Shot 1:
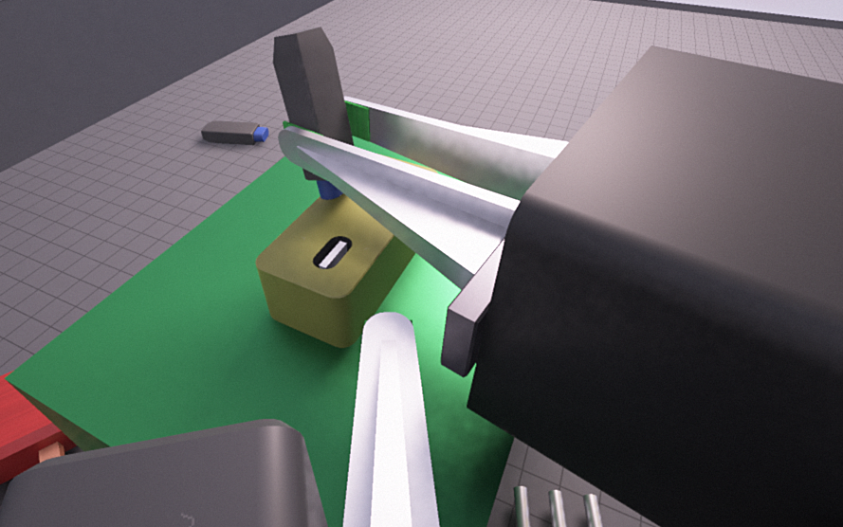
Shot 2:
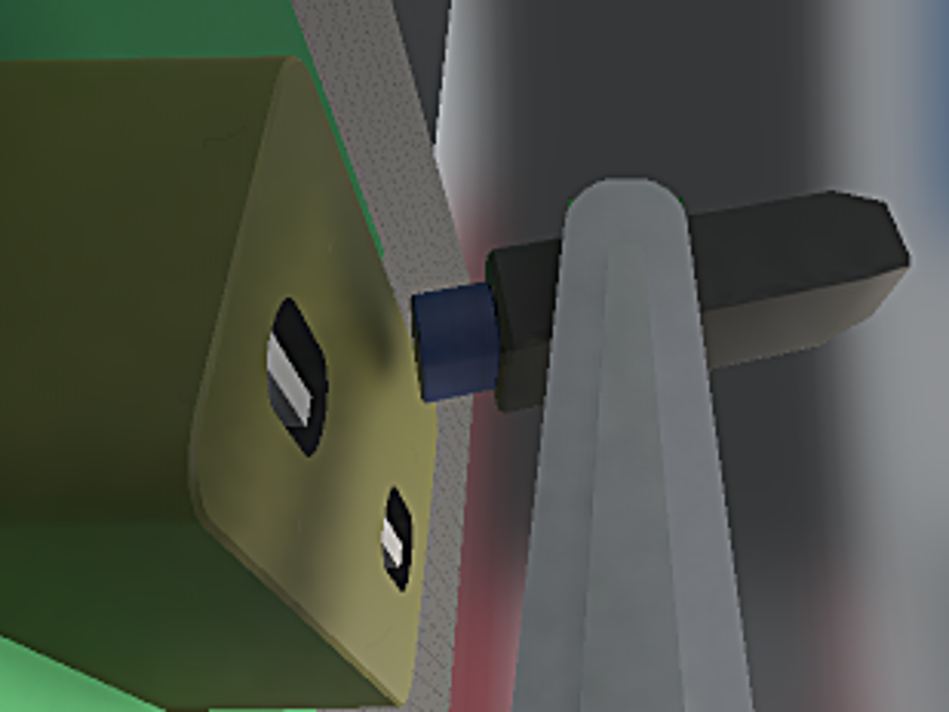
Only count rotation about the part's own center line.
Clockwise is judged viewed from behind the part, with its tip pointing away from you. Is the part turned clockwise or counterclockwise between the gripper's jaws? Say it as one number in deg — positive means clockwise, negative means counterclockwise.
-13
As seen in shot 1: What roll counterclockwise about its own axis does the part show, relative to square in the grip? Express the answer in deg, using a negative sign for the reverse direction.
+13
